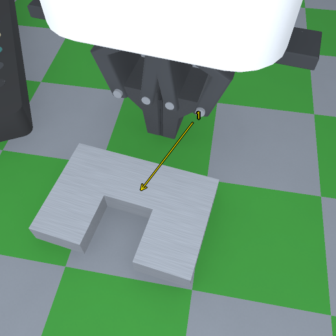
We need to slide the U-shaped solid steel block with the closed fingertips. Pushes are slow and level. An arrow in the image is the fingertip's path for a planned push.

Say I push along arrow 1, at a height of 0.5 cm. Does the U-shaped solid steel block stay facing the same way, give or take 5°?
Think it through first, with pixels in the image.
The push goes from (192, 122) to (141, 189).
In the image, it goes mostly down.
The center of mass is at (130, 204).
The push's line passes through the center of mass.
Pushing down, through the center of mass, slides it with almost no turn.
Answer: Yes
